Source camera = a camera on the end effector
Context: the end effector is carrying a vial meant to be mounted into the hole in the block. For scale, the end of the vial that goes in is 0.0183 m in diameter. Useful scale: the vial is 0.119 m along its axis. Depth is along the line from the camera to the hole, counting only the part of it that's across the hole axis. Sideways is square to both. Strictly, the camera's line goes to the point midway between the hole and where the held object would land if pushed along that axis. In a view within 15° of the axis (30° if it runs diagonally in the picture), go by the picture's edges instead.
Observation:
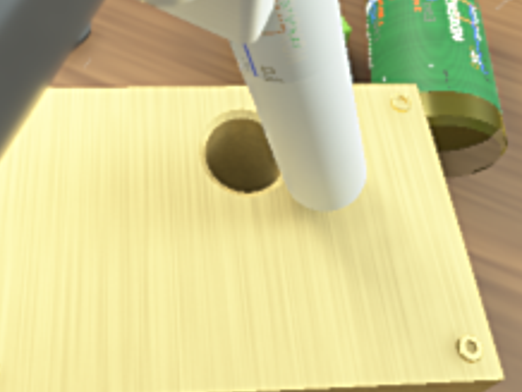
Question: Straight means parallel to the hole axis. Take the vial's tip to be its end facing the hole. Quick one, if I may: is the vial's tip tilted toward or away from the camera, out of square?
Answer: Away
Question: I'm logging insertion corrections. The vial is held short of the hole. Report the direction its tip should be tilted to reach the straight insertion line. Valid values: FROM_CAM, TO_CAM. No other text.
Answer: TO_CAM
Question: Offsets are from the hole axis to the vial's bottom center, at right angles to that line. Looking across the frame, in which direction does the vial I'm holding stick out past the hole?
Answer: To the right.
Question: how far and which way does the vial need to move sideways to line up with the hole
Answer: 18 mm left
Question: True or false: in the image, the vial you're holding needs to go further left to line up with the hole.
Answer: True
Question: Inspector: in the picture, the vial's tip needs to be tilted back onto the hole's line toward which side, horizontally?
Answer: Left
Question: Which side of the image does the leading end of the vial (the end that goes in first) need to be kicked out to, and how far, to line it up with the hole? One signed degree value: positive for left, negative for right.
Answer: 15.7°
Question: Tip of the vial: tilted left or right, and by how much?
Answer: Right by 15.7°
